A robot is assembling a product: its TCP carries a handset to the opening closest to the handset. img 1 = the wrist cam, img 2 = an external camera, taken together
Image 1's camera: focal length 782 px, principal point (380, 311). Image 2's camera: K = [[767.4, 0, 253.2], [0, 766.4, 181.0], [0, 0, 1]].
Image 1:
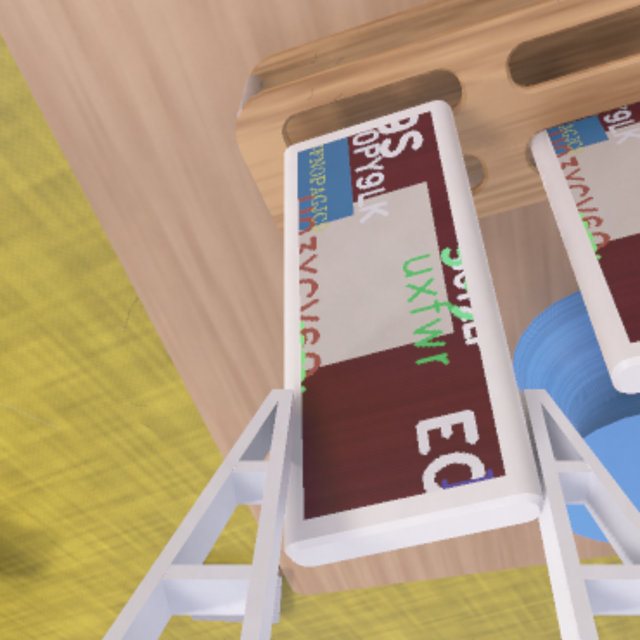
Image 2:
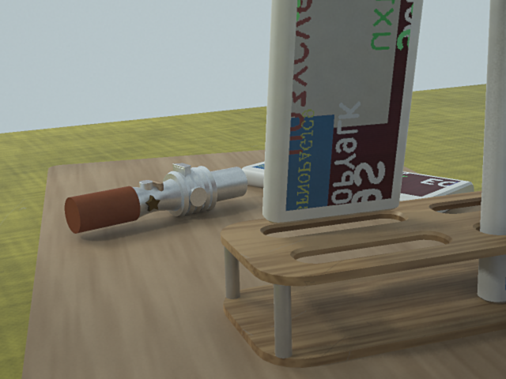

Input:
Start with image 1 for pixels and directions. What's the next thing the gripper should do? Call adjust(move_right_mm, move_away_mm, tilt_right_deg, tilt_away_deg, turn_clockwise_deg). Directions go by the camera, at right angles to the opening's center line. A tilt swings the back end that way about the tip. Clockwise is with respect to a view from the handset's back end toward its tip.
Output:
adjust(1.7, -3.3, -3, -9, 0)
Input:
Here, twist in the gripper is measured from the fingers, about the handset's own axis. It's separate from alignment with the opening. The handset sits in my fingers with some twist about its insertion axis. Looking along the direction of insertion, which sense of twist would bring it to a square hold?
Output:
Clockwise
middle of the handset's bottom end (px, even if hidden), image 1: (367, 135)
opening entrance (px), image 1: (373, 116)
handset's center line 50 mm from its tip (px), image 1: (382, 264)
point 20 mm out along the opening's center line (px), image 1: (374, 150)
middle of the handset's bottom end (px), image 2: (331, 211)
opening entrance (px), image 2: (335, 223)
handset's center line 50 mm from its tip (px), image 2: (343, 66)
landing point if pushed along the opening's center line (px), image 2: (331, 226)
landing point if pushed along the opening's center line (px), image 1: (367, 126)
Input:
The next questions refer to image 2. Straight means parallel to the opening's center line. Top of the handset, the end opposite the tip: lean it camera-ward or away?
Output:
Away
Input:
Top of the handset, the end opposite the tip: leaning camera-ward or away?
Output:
Camera-ward
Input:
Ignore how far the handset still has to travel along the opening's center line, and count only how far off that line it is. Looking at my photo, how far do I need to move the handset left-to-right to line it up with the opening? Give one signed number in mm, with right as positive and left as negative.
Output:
+1.3 mm
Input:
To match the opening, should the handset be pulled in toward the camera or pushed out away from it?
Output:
Pushed out
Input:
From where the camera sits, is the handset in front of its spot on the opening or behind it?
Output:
in front
